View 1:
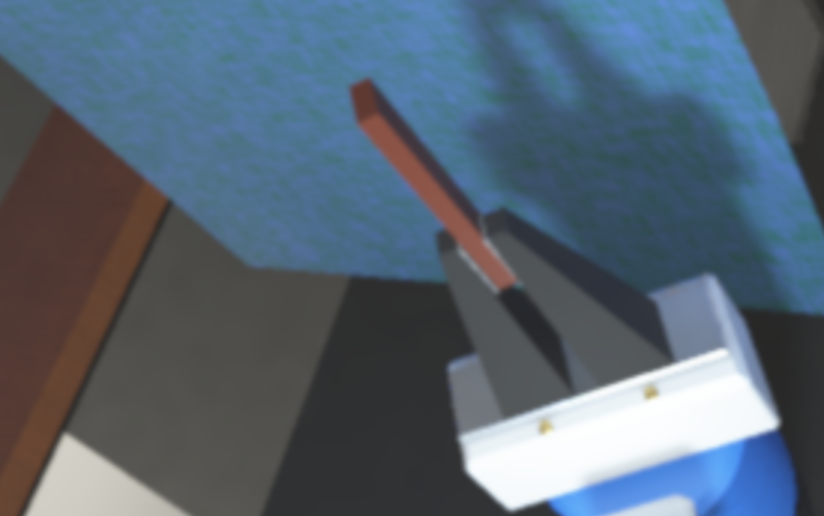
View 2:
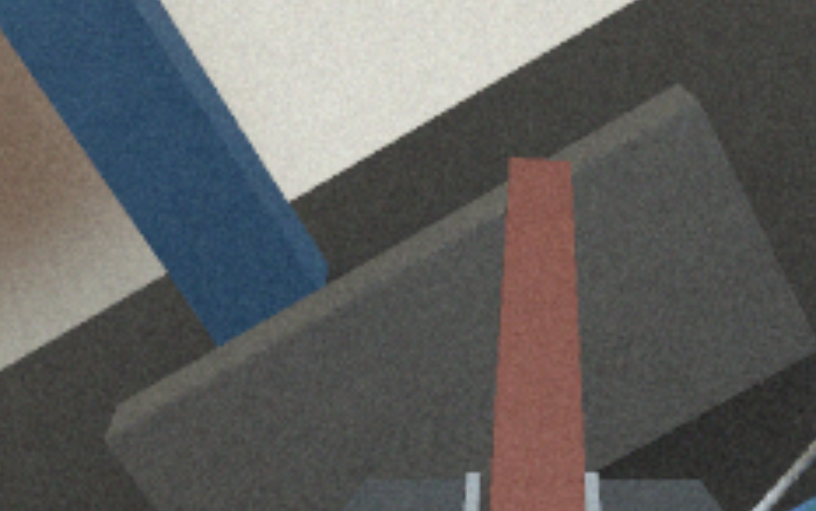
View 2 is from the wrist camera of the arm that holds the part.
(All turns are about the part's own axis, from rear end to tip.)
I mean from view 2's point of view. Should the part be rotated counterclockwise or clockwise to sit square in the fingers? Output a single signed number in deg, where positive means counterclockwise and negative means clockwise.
+4
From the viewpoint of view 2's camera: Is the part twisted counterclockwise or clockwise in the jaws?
Clockwise
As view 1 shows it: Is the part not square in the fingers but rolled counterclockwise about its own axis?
Yes
